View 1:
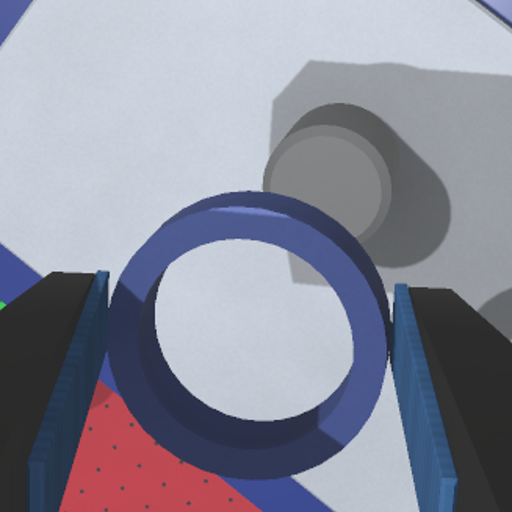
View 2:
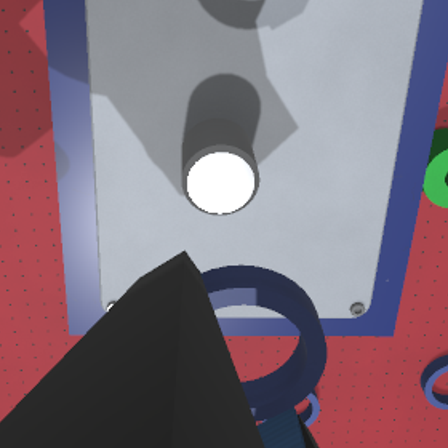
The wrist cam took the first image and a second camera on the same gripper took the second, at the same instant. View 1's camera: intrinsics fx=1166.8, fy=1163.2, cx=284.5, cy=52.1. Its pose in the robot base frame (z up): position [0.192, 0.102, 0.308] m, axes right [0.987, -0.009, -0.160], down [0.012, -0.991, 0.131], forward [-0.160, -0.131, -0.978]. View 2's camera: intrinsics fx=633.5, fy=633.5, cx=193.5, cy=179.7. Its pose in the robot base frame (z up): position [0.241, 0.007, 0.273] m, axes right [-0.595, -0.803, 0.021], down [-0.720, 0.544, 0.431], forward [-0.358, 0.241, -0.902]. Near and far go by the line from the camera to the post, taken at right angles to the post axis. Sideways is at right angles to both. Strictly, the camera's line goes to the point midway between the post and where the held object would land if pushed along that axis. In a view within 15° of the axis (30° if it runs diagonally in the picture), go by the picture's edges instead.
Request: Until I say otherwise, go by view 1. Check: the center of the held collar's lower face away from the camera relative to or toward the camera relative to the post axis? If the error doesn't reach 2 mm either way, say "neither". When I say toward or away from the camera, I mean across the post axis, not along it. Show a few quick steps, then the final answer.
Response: View 1: leading end at (255, 322), post at (325, 191)
View 2: leading end at (236, 333), post at (220, 183)
Let g be the gap along the axis, d the offset away from view 1's camera, and s the offset to the right in view 1
s ≈ -0.3 mm
In view 1 it looks 18.7 mm out along the axis: 0.28 g + 0.96 d = 18.7
In view 2 it looks 31.5 mm out along the axis: 0.44 g - 0.03 d - 0.9 s = 31.5
Solving: g = 70.9 mm, d = -1.2 mm
Answer: neither
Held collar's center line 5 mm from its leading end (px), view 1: (248, 336)
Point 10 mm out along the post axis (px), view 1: (318, 204)
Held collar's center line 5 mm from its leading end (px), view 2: (239, 349)
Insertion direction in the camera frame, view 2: [-0.02, -0.43, 0.90]
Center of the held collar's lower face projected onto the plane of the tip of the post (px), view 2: (218, 184)
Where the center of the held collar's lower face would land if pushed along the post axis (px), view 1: (326, 186)
